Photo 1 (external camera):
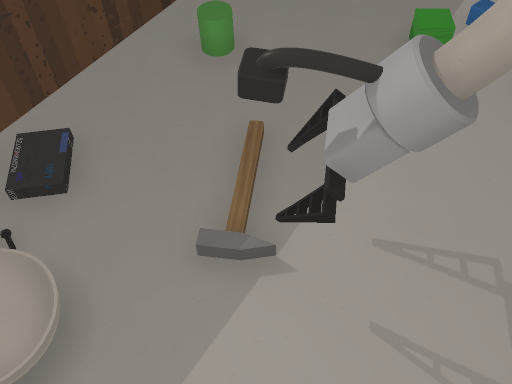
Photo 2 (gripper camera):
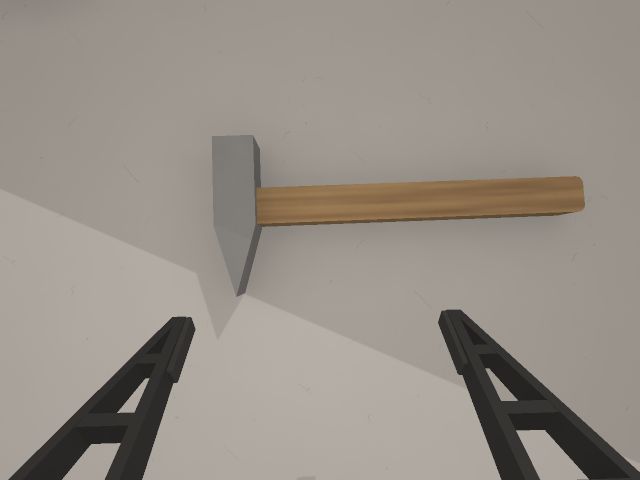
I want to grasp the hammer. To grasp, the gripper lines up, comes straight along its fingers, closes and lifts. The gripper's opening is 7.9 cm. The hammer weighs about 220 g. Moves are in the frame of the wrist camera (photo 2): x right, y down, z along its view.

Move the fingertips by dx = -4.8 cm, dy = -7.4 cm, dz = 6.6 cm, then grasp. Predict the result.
It's held firmly, and lifts cleanly.
